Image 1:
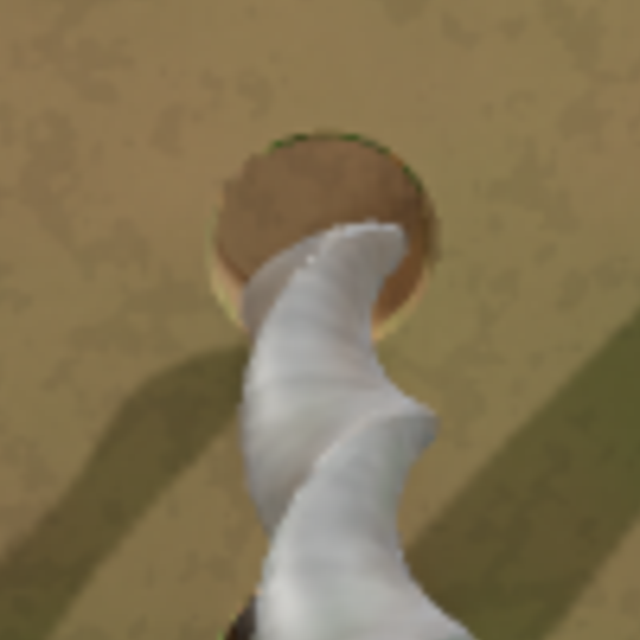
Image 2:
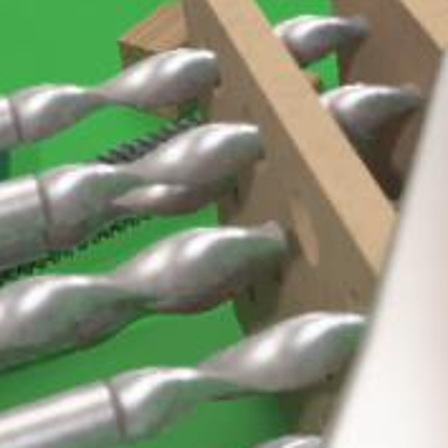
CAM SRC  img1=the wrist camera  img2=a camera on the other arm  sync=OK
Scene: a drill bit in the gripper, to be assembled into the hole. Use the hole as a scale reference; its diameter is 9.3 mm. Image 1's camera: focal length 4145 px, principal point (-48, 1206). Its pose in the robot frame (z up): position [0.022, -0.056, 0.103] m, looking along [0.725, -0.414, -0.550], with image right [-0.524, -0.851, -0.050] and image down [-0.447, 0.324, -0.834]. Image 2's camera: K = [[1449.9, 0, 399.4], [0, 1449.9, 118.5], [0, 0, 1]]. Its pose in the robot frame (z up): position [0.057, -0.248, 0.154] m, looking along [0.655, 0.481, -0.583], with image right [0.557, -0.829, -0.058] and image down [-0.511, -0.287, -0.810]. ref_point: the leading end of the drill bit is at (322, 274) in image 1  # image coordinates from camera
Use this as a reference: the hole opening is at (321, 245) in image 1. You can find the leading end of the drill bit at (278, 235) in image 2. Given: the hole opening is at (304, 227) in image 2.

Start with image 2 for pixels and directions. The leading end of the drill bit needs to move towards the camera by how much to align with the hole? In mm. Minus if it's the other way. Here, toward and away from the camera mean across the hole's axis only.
0.1
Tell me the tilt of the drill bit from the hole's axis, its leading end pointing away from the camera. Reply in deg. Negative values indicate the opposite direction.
0
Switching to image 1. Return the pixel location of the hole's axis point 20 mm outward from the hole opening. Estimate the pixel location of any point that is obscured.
(342, 430)
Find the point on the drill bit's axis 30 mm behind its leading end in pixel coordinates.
(356, 576)
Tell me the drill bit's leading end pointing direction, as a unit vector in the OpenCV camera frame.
[0.03, -0.55, 0.83]
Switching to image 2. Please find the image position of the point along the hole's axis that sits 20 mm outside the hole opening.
(147, 276)
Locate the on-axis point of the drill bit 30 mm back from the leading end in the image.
(35, 309)
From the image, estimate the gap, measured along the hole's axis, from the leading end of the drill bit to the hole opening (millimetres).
3.4 mm
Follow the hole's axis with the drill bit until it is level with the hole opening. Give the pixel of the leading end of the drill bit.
(304, 227)
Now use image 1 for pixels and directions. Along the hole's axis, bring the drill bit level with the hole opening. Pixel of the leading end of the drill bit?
(319, 246)
